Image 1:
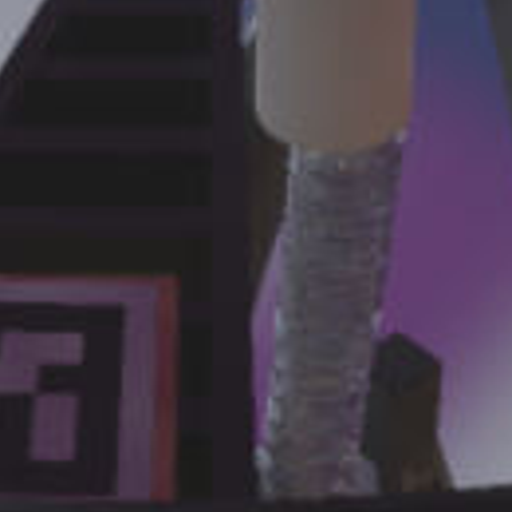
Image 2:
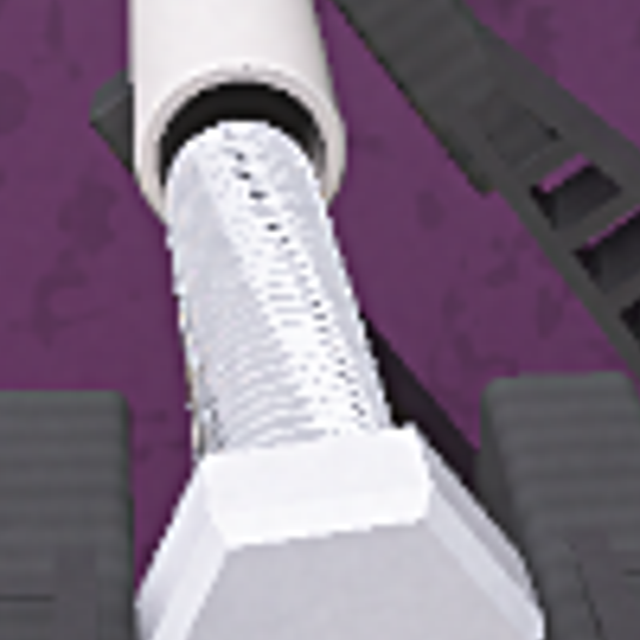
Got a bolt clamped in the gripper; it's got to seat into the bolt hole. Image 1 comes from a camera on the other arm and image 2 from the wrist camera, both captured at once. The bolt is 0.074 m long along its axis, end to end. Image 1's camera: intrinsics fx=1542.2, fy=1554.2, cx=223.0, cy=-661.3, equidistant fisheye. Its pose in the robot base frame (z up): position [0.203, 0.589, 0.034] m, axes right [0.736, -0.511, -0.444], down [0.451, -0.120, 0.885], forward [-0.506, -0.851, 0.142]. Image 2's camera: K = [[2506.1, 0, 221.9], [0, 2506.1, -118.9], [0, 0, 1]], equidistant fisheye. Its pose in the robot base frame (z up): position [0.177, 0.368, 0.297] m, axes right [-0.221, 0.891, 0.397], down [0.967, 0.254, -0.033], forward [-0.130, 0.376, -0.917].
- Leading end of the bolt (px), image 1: [350, 124]
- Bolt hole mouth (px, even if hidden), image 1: [334, 110]
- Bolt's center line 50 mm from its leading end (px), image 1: [314, 418]
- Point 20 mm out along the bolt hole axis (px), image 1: [332, 248]
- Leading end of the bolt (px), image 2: [240, 192]
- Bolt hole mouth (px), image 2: [241, 159]
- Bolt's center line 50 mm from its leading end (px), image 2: [299, 469]
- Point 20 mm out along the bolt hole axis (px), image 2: [256, 272]
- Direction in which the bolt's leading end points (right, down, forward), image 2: [-0.06, -0.21, 0.98]
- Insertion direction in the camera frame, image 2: [-0.05, -0.29, 0.96]
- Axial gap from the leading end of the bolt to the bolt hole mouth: 1 mm
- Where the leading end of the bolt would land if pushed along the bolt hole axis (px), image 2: [240, 188]
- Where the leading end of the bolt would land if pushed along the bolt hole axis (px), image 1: [350, 119]
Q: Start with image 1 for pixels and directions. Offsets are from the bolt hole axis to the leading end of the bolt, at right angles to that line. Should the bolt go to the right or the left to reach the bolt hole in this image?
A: The left
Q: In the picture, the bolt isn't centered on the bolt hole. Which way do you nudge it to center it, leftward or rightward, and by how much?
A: Leftward, 2 mm
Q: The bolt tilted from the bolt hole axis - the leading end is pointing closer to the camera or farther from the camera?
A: Closer
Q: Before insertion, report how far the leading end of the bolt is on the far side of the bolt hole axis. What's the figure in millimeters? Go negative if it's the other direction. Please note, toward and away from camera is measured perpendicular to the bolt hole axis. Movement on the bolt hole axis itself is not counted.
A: -2
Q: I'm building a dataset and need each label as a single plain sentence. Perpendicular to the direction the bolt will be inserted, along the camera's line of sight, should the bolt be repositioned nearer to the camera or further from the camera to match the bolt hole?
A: It should be repositioned further from the camera.
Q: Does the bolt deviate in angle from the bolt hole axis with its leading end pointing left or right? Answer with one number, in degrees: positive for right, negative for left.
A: 4
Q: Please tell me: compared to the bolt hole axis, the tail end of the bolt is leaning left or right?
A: Left
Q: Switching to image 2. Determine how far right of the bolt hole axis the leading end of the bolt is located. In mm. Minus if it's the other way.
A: 0
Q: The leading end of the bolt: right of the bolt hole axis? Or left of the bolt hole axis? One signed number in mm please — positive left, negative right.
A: 0
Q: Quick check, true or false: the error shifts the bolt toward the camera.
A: False
